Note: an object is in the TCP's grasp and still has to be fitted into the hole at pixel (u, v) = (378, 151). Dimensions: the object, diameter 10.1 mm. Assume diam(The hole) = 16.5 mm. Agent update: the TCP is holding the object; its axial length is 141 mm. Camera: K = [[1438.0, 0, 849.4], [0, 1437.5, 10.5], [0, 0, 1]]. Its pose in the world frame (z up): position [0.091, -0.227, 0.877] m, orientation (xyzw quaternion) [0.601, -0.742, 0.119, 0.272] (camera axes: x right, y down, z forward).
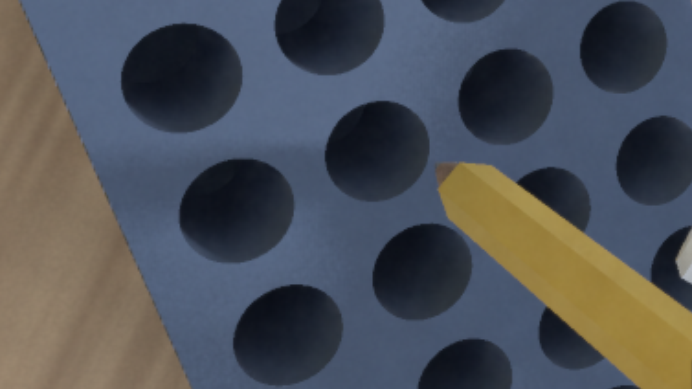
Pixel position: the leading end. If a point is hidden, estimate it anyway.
(437, 165)

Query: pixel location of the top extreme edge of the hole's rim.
(375, 101)

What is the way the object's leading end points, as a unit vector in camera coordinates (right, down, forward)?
[-0.55, -0.17, 0.82]

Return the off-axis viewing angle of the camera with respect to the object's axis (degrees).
24

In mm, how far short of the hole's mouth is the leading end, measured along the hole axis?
2 mm

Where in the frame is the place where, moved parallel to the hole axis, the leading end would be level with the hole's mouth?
(433, 162)

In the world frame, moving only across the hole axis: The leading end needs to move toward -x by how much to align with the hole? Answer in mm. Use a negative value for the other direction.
-4

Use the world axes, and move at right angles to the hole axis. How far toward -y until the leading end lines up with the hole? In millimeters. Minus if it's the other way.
-8

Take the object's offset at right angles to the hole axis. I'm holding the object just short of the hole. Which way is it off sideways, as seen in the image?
Right.

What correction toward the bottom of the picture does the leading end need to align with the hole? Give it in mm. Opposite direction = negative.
-3

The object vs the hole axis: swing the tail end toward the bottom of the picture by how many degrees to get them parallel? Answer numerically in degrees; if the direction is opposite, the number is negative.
-1

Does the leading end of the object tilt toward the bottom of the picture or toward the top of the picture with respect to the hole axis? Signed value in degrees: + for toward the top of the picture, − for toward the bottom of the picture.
1

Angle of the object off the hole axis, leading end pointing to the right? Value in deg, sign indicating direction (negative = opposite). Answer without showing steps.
0

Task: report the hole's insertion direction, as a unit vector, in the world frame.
[0.00, 0.00, -1.00]

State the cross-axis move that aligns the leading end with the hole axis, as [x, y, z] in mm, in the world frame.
[4.5, 8.1, 0.0]

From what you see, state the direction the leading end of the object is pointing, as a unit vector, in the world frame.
[0.02, 0.00, -1.00]
